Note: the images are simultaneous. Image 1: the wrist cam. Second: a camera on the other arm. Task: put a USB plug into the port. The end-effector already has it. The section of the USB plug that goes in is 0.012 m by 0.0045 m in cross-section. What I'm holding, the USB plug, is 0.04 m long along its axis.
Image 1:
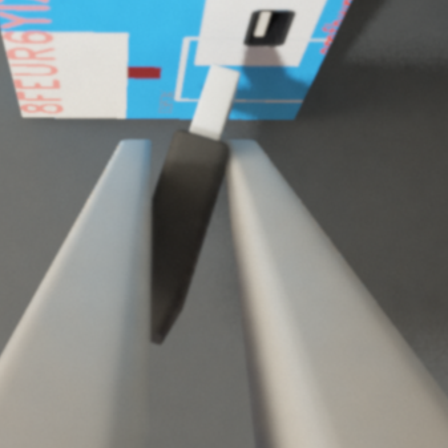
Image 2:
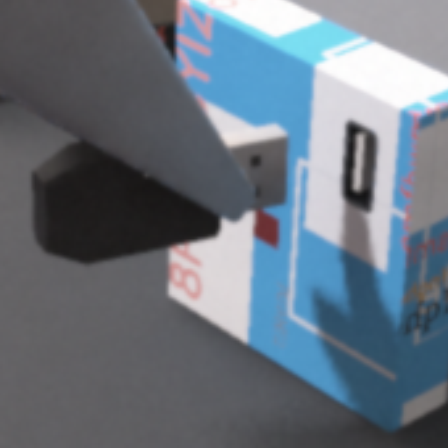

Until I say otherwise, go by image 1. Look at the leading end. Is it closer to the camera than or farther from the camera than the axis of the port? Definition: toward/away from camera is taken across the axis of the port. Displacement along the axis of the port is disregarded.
closer
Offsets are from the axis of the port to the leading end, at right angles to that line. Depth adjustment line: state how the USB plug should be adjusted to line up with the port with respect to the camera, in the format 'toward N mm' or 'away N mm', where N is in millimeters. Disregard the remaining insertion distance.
away 1.5 mm
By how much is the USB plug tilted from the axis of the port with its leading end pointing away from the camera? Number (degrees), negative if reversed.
2
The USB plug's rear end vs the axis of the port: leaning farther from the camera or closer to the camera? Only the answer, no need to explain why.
closer
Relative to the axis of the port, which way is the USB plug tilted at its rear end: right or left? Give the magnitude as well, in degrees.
18° left
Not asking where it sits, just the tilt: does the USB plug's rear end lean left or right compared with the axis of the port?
left
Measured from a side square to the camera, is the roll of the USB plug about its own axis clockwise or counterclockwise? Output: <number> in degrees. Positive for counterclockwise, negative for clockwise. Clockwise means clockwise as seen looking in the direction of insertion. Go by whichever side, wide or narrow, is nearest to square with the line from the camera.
3
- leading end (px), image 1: (224, 81)
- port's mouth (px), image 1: (268, 28)
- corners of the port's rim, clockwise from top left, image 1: (257, 11), (291, 11), (279, 44), (247, 44)
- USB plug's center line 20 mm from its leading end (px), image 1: (184, 202)
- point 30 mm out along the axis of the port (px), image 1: (278, 214)
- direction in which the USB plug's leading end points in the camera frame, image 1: [0.31, -0.86, 0.41]
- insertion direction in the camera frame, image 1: [-0.01, -0.91, 0.42]
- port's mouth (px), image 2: (359, 166)
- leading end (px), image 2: (282, 163)
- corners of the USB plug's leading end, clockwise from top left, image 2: (276, 122), (289, 134), (287, 204), (275, 192)
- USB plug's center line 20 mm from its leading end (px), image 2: (162, 187)
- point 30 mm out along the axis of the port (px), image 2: (215, 228)
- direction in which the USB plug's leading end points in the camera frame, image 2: [0.91, -0.18, 0.37]
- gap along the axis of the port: 9.3 mm
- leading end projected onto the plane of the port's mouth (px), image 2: (325, 146)
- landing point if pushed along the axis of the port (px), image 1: (222, 26)
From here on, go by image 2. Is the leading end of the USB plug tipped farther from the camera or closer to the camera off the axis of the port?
closer
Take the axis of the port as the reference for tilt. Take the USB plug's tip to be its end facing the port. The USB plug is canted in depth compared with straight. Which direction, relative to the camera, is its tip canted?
Toward the camera
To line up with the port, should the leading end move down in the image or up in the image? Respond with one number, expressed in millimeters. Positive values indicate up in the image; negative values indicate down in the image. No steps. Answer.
-5.0
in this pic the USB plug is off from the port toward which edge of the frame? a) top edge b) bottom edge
a
